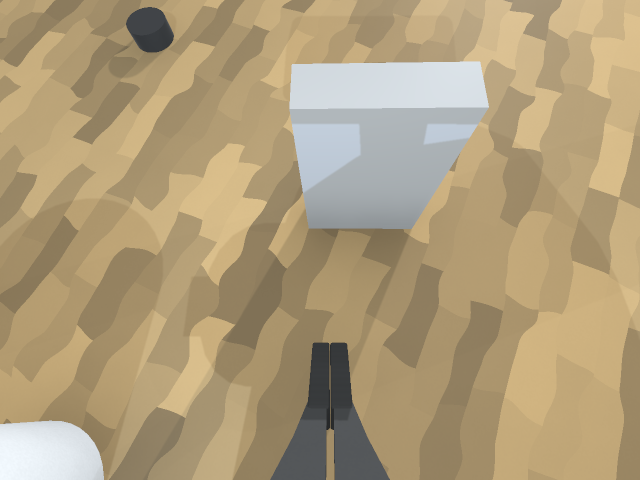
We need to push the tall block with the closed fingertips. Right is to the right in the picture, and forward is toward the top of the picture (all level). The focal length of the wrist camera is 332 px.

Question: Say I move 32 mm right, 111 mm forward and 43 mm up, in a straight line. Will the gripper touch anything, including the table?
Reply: Yes.

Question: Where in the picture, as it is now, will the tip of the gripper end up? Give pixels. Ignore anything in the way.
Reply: (417, 22)

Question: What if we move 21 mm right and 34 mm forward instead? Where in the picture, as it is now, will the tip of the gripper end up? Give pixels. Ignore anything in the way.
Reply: (381, 262)
